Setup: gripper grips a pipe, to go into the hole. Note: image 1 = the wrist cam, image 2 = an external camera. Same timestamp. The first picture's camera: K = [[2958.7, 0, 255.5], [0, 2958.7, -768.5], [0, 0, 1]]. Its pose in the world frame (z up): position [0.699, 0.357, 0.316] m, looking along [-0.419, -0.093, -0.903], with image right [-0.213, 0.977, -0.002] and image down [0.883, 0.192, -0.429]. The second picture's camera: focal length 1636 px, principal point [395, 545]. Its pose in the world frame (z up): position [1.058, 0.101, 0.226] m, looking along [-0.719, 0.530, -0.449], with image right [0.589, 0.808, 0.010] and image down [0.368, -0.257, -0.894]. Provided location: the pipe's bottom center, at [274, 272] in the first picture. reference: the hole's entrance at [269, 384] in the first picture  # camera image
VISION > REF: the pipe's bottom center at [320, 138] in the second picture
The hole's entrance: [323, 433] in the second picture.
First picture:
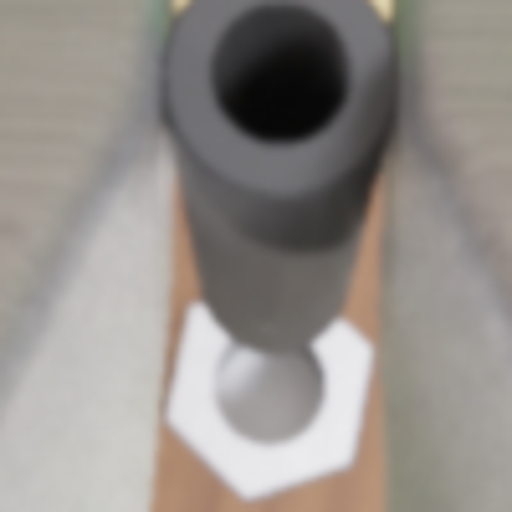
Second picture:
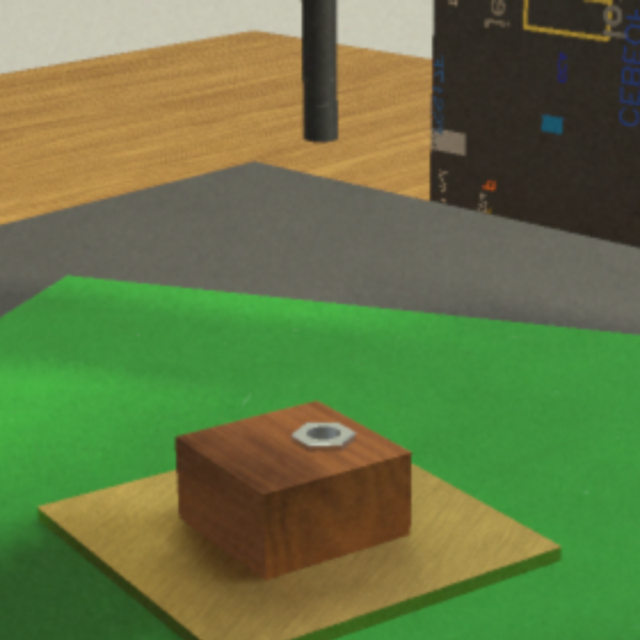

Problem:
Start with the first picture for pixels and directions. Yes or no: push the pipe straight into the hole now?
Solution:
Yes. It's lined up and straight, so push it straight in.
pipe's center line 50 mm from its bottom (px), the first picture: [278, 154]
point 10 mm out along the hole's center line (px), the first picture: [270, 375]
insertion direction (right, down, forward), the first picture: [0.00, 0.43, 0.90]
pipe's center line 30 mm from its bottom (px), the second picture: [319, 26]
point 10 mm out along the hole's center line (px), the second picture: [323, 402]
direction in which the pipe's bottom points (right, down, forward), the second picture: [-0.01, 0.89, 0.45]
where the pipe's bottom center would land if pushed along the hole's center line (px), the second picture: [323, 432]
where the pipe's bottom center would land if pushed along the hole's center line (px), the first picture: [270, 383]
